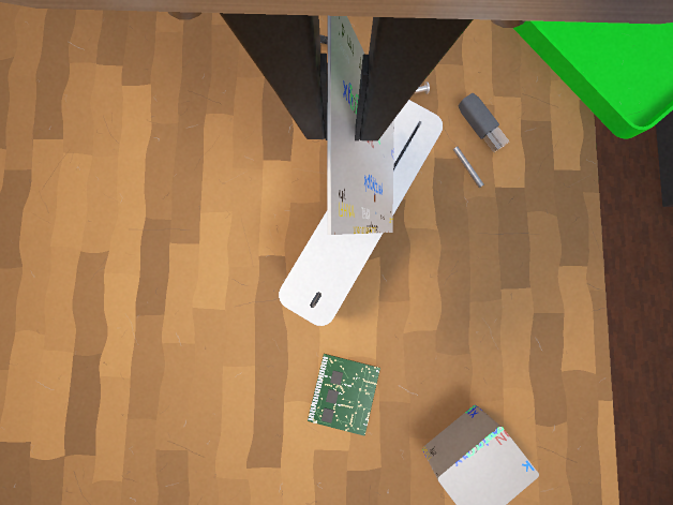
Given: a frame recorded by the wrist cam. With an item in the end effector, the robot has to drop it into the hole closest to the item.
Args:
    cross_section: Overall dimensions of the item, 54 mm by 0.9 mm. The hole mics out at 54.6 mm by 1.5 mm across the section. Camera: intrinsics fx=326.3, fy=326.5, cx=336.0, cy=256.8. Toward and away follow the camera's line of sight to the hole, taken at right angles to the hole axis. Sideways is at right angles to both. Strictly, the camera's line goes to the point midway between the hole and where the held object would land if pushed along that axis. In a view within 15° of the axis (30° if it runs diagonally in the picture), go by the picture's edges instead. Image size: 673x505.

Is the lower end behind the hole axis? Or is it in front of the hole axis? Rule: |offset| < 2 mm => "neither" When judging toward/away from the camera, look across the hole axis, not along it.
in front
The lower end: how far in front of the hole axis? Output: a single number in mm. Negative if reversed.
10.5
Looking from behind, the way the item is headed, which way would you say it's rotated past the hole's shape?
Counterclockwise.
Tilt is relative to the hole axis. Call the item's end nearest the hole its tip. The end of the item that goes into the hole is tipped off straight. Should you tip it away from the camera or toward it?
toward
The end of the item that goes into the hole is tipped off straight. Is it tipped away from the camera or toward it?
away
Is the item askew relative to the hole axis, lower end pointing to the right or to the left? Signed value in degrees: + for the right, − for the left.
13
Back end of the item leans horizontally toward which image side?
Left
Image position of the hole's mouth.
x=395, y=164
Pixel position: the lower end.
x=392, y=174
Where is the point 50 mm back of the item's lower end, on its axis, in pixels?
x=367, y=150
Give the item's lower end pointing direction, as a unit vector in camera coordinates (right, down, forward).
[0.33, -0.08, 0.94]
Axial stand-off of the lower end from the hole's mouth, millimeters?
13.1 mm
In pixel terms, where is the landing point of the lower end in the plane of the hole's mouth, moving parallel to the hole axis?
x=388, y=183
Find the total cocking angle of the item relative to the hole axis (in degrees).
21°
